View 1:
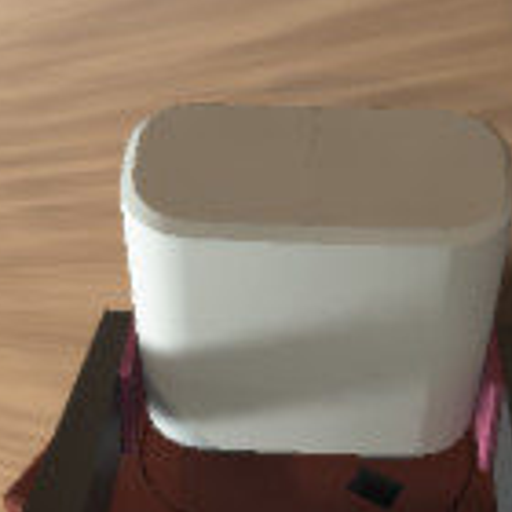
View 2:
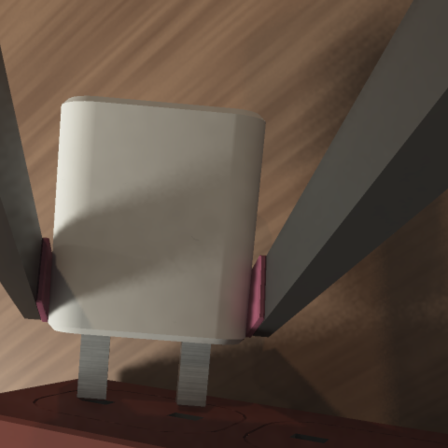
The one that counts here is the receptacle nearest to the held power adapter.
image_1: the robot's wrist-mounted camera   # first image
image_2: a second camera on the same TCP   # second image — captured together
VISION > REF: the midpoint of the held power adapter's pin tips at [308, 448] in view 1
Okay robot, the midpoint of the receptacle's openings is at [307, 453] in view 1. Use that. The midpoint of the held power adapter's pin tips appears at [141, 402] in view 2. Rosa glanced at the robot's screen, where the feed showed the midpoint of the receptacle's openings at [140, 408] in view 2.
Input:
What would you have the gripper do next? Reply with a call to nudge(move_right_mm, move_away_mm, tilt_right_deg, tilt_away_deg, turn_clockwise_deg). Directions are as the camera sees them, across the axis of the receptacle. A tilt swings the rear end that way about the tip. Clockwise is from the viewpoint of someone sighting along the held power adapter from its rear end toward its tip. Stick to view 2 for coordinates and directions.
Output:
nudge(-0.1, -0.1, 0, 0, 29)
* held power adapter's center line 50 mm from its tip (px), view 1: [316, 236]
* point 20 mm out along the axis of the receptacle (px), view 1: [310, 380]
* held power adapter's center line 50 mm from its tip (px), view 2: [159, 172]
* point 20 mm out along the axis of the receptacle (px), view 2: [147, 319]
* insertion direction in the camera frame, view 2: [-0.08, 0.99, 0.13]
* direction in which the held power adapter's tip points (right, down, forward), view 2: [-0.08, 0.99, 0.13]
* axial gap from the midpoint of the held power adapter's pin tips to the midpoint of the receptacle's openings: 1 mm
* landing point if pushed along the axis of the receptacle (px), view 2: [140, 408]
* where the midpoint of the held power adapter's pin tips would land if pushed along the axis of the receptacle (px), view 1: [307, 452]
